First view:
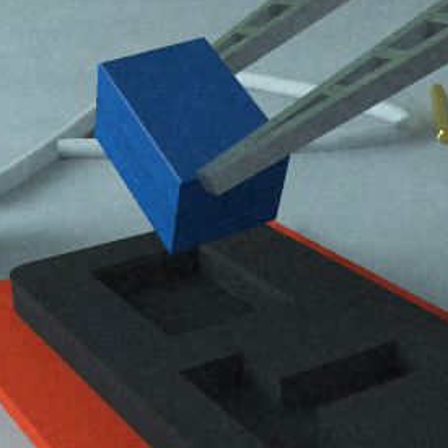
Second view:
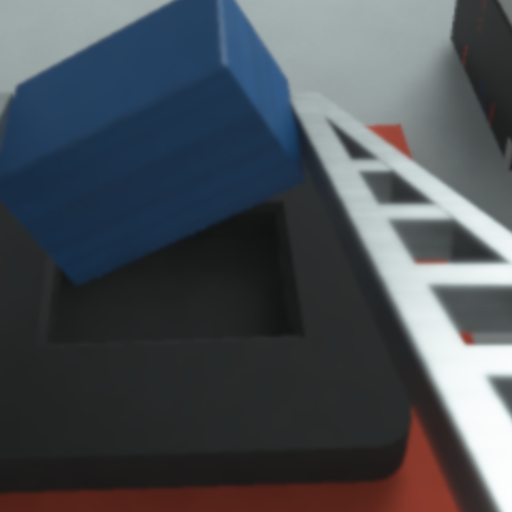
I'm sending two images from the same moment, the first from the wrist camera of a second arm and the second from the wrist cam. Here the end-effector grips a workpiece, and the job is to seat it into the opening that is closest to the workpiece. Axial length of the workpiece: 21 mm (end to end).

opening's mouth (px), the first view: [186, 284]
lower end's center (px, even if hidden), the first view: [183, 178]
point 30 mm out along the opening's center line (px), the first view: [175, 145]
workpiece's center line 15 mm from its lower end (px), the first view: [190, 125]
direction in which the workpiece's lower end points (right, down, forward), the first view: [-0.14, 0.69, 0.71]
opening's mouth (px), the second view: [168, 268]
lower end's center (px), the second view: [187, 180]
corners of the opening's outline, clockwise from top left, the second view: [59, 215], [276, 206], [295, 330], [44, 339]
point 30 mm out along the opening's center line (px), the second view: [157, 121]
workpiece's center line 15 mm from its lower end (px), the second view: [130, 105]
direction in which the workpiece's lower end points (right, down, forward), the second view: [0.54, 0.74, 0.41]
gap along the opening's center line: 21 mm
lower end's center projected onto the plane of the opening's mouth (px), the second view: [192, 282]
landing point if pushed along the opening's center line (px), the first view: [190, 275]
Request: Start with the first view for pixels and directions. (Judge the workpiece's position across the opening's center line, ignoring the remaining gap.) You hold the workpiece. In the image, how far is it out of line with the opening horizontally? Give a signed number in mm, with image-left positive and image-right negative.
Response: -1 mm
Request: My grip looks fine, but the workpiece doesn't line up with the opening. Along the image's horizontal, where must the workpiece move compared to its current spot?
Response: To the left of it.
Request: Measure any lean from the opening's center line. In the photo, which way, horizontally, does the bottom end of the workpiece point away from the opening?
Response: Left
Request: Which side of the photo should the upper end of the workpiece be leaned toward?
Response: The left.
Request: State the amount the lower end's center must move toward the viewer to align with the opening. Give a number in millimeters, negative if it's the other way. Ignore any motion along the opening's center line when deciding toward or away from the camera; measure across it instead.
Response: 5
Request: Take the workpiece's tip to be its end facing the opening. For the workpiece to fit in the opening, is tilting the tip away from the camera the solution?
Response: No
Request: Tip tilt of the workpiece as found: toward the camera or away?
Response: As found, the tip is tilted 28° away from the camera.
